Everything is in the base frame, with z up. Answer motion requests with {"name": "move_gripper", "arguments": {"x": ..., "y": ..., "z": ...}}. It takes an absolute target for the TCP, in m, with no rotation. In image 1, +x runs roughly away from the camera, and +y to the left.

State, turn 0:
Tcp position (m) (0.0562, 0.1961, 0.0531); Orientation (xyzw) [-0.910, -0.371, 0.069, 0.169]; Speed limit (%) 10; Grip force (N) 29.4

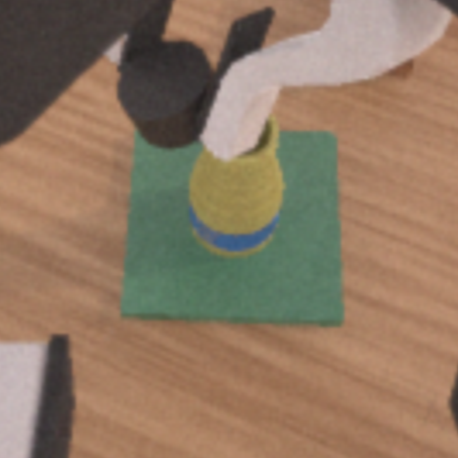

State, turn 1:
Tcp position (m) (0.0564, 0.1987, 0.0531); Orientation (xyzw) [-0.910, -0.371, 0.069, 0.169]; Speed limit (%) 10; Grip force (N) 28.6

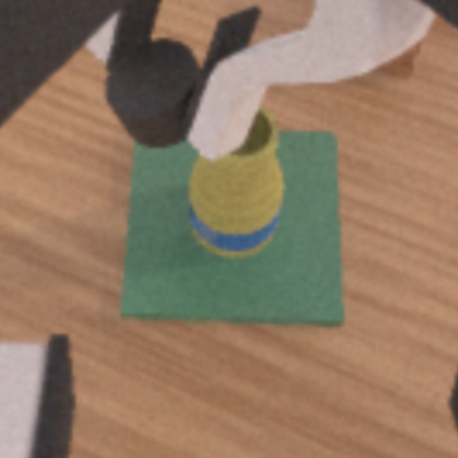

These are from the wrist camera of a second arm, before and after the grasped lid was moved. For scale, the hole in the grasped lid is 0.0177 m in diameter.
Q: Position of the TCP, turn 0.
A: (0.0562, 0.1961, 0.0531)

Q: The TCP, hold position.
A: {"name": "move_gripper", "arguments": {"x": 0.0564, "y": 0.1987, "z": 0.0531}}
